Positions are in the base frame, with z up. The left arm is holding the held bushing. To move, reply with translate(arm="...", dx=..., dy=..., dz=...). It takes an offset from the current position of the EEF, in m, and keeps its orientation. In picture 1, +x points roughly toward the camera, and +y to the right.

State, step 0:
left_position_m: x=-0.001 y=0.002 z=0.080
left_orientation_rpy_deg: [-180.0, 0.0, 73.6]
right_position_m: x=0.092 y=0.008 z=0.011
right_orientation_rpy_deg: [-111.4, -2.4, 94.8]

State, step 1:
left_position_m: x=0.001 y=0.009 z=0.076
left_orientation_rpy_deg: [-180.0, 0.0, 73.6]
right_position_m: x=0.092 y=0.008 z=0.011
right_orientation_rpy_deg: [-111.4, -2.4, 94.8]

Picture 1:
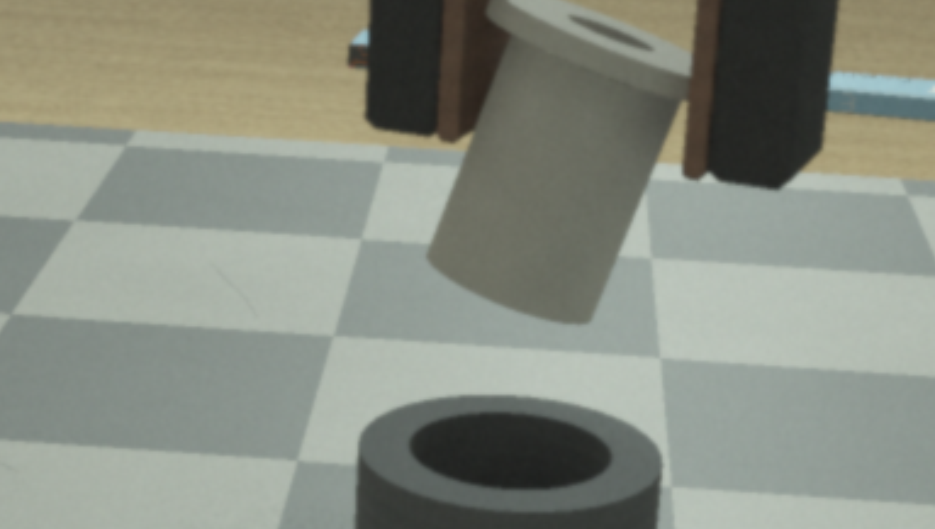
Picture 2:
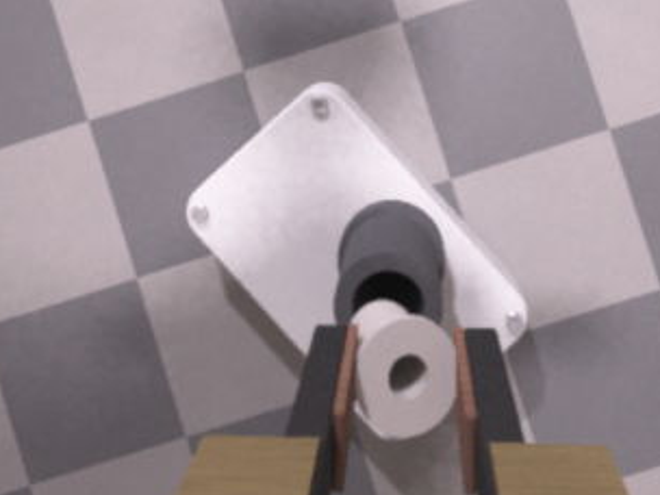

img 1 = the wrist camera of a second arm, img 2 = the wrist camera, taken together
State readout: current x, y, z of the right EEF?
x=0.092 y=0.008 z=0.011

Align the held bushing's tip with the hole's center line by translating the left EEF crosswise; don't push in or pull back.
translate(arm="left", dx=0.000, dy=0.001, dz=0.000)

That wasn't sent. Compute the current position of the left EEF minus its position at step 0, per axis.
x=0.002 y=0.007 z=-0.004
